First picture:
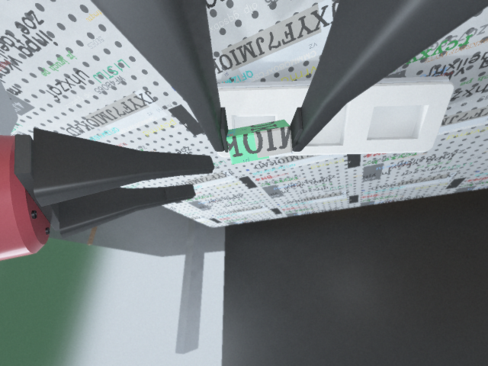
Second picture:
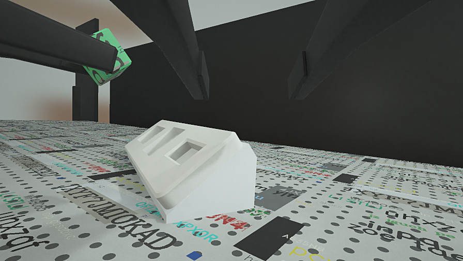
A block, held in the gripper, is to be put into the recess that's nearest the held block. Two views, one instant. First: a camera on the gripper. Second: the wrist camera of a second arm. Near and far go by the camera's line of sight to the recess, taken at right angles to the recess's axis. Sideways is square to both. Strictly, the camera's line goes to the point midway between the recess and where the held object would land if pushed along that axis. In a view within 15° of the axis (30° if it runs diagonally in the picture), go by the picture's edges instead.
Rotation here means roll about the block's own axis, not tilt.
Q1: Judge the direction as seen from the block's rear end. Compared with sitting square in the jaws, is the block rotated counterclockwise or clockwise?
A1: counterclockwise
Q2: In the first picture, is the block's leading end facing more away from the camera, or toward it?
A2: away
